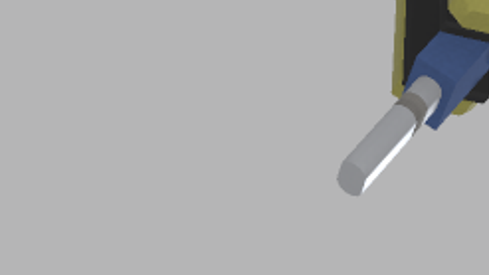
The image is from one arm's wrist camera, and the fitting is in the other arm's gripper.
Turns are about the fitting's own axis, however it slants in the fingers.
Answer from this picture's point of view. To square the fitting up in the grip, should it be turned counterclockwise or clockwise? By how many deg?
clockwise, 8°
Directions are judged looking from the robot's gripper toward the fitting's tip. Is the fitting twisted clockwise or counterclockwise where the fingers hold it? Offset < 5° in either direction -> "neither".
clockwise
